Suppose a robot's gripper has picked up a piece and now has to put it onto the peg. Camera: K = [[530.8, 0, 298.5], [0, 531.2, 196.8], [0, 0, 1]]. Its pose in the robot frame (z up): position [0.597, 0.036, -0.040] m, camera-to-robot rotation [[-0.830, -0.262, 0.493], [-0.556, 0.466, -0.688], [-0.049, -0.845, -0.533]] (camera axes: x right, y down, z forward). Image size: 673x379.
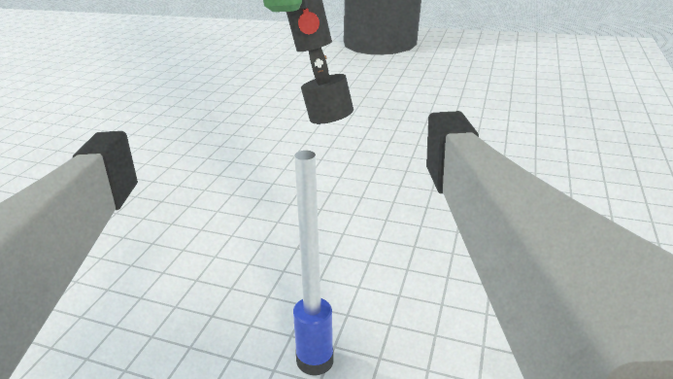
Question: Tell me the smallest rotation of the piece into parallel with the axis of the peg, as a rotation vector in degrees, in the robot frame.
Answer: [1, -14, 0]
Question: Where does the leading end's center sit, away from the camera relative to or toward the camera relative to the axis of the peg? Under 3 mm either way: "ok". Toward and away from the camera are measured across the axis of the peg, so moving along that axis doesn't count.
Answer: away
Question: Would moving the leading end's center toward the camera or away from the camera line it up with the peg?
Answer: toward
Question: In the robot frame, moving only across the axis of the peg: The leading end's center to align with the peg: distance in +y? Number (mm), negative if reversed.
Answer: 20.9
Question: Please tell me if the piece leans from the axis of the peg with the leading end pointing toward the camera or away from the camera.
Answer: toward
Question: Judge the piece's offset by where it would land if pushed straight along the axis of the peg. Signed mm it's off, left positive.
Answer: -8.9 mm
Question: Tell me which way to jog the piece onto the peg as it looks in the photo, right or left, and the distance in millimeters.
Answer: Left, 8.9 millimeters
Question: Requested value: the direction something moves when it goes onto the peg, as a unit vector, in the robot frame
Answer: [0.00, 0.00, -1.00]
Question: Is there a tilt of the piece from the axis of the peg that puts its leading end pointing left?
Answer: no
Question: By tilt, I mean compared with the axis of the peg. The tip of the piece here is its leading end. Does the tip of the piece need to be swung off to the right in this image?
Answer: No.
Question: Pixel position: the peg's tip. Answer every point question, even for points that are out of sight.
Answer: (304, 155)
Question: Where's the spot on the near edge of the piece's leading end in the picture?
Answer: (331, 122)
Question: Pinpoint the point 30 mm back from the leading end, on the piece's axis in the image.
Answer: (308, 23)
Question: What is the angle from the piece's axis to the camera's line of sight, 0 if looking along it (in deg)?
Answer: 74 degrees
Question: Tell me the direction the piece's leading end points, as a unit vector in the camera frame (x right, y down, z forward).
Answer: [0.26, 0.88, 0.40]
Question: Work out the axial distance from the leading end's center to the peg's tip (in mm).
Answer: 4.1 mm
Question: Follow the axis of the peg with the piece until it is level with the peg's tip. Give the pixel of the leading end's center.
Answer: (332, 127)
